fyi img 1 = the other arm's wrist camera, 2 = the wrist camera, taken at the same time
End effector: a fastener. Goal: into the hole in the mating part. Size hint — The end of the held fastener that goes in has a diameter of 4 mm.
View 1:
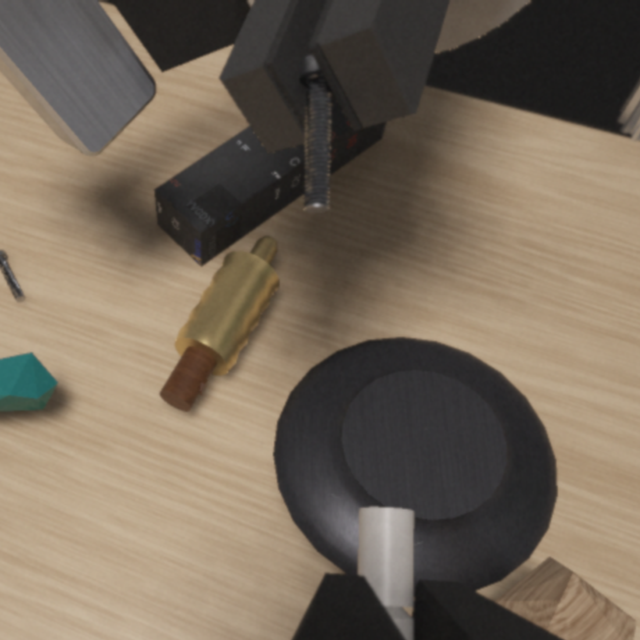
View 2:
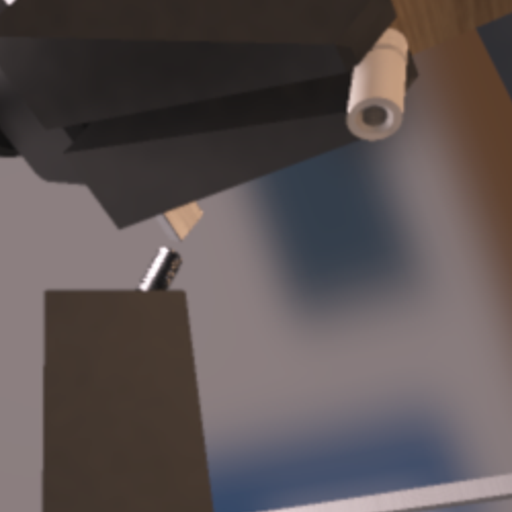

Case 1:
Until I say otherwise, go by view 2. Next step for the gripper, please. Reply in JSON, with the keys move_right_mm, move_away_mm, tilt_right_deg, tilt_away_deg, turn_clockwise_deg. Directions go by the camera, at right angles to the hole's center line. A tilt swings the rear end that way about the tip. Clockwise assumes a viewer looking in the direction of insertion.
{"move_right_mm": 25.5, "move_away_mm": 2.9, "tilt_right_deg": 10, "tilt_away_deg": -3, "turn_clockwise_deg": 0}
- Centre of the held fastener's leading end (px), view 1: (316, 209)
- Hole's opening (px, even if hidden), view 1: (386, 510)
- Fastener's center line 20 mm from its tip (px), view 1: (319, 81)
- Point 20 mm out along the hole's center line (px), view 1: (387, 393)
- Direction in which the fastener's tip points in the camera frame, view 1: [-0.03, 1.00, -0.04]
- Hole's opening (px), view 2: (374, 119)
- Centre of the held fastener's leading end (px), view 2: (169, 257)
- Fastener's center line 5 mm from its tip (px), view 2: (155, 282)
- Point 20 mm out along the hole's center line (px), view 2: (366, 195)
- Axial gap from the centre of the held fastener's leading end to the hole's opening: 43.3 mm
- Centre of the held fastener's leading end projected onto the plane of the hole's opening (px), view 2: (227, 85)
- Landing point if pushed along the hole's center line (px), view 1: (307, 491)

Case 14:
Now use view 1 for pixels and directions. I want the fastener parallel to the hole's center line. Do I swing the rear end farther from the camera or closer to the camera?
Farther

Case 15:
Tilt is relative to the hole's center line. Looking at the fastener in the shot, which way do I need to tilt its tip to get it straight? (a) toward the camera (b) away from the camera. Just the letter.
a
